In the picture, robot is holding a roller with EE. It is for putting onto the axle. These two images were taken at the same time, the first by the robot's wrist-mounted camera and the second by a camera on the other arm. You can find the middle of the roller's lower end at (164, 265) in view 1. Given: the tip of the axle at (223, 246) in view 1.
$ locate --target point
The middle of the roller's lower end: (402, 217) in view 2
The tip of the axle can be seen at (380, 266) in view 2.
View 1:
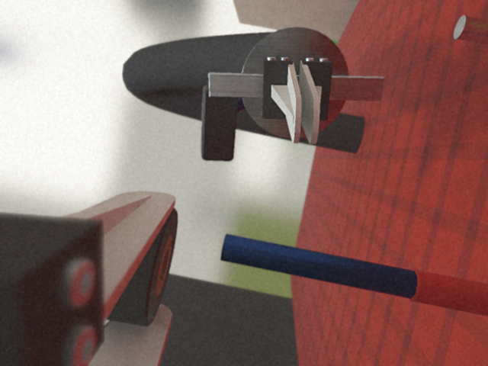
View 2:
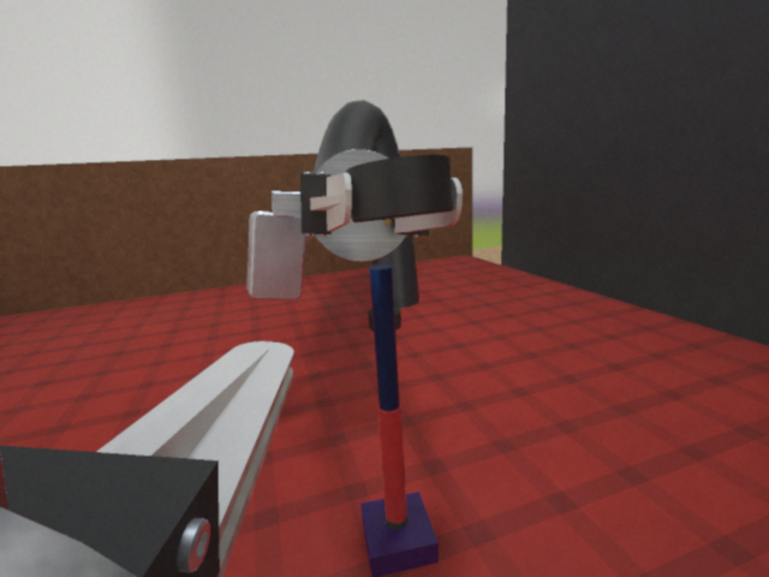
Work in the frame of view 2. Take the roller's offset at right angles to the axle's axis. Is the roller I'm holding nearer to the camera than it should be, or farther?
It's farther than it should be.
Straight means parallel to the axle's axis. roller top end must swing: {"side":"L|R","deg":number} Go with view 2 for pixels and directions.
{"side":"R","deg":3}
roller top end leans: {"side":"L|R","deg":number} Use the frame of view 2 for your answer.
{"side":"L","deg":3}
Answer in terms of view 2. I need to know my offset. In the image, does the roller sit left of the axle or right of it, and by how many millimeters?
Right of it, 10 mm
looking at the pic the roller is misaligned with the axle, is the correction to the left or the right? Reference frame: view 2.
to the left
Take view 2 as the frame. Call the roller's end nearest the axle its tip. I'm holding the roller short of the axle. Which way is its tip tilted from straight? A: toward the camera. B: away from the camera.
A
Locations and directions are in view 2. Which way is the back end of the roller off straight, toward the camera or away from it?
Away from the camera, by 6°.
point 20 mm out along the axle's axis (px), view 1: (167, 235)
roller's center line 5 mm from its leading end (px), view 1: (150, 262)
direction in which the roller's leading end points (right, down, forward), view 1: [0.98, 0.20, 0.08]
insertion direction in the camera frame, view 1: [0.98, 0.19, -0.04]
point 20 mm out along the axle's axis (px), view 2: (377, 217)
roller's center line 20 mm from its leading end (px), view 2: (397, 165)
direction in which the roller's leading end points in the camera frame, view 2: [0.12, 0.98, 0.17]
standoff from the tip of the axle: 19 mm
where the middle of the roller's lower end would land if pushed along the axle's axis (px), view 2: (405, 263)
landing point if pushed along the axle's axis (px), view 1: (218, 276)
